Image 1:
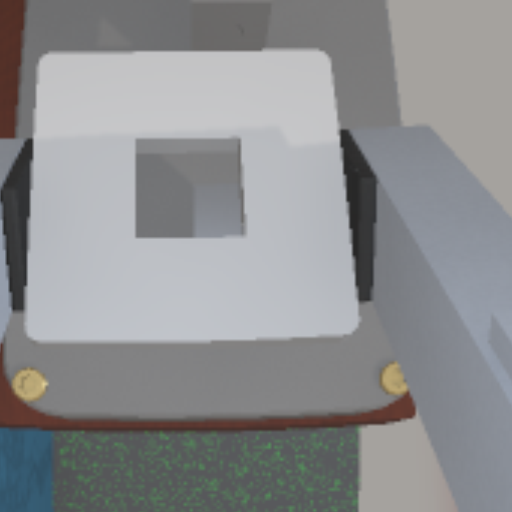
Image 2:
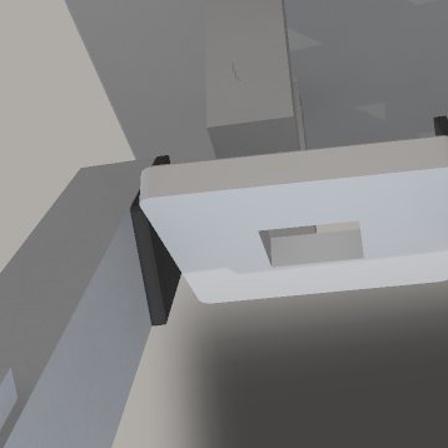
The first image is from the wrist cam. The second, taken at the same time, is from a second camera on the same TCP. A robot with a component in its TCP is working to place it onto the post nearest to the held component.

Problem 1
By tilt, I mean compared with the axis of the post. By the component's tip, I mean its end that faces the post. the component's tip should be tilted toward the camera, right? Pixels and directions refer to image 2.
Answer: no
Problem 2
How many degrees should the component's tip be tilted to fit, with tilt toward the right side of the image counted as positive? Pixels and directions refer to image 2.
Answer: -2°
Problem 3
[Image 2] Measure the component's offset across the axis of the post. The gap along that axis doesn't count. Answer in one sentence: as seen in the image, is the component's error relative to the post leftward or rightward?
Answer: Its error is rightward.
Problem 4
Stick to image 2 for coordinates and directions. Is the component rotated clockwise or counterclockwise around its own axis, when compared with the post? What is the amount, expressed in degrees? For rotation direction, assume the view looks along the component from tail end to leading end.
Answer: Counterclockwise, 1 deg
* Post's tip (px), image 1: [239, 226]
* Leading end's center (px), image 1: [188, 200]
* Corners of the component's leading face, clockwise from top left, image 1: [42, 68], [323, 65], [353, 342], [29, 349]
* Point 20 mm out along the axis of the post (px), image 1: [246, 185]
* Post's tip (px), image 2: [256, 146]
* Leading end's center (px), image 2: [311, 215]
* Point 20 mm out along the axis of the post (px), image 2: [264, 270]
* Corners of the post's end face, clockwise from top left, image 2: [206, 127], [293, 116], [301, 163], [221, 174]
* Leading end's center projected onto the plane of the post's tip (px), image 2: [302, 141]
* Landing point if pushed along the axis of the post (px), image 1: [188, 224]
